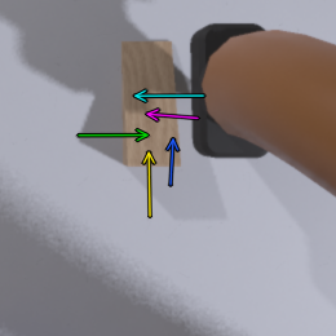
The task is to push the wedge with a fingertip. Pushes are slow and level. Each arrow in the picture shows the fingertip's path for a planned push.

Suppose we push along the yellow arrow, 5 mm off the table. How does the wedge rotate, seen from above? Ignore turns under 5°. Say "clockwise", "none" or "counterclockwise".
none
